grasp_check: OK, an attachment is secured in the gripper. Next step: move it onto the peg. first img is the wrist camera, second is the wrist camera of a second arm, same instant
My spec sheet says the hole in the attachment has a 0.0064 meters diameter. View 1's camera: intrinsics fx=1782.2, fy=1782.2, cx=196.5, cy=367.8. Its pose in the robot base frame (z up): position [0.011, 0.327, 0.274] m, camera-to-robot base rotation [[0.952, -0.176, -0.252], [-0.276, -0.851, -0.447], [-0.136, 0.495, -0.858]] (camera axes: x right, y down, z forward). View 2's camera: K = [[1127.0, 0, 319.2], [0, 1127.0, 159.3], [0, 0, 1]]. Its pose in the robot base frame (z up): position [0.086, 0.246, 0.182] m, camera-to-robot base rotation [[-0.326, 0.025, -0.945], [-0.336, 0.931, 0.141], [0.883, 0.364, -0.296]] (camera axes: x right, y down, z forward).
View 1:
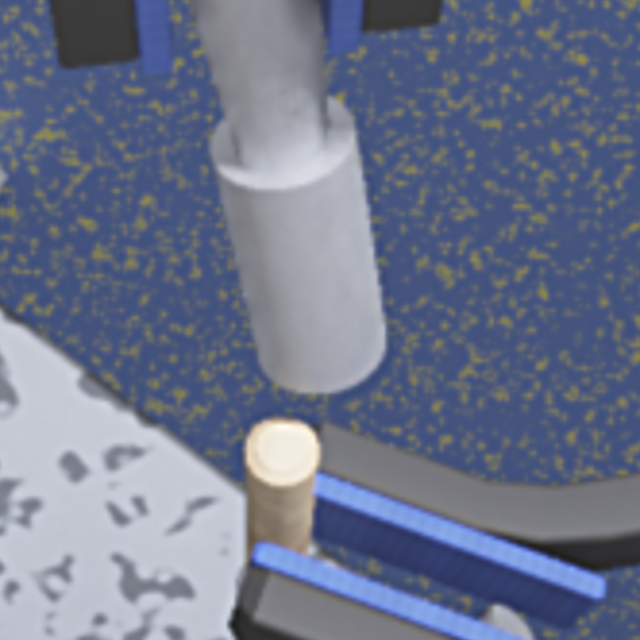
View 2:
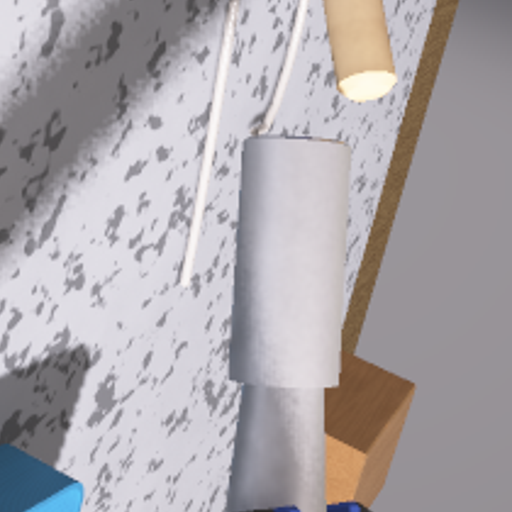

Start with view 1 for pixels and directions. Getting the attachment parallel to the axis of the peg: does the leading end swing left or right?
left
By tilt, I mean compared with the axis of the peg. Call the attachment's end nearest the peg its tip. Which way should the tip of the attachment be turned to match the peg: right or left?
Left
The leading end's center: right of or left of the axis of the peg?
right
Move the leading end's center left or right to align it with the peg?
left
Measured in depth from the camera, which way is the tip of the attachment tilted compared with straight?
Toward the camera
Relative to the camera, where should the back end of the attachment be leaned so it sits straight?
Toward the camera
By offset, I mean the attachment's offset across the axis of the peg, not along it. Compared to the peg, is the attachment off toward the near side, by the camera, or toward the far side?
Toward the far side, 7.2 mm.
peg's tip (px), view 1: [282, 446]
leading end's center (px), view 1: [321, 346]
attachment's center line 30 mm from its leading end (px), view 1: [268, 61]
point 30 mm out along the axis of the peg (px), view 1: [291, 270]
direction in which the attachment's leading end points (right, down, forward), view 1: [0.18, 0.65, 0.74]
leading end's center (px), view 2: [297, 141]
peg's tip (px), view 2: [368, 92]
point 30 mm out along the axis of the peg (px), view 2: [419, 396]
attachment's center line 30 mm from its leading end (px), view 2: [278, 457]
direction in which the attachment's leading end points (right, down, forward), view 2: [0.06, -0.99, 0.10]
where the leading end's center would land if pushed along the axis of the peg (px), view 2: [291, 99]
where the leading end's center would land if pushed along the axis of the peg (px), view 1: [319, 370]
